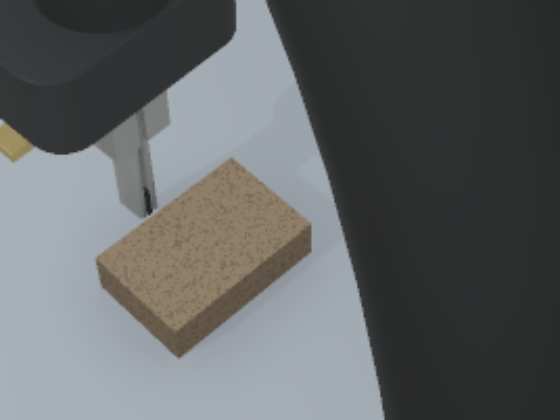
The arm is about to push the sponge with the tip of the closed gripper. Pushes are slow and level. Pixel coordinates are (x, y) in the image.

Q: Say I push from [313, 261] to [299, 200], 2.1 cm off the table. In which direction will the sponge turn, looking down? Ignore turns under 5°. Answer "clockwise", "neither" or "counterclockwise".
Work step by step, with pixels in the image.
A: In the image, it goes mostly up.
The center of mass is at [205, 255]. Projected to the push's height, it's at [204, 246].
The push's line passes right of the center of mass.
Pushing up, right of the center of mass, turns it counterclockwise.
Answer: counterclockwise
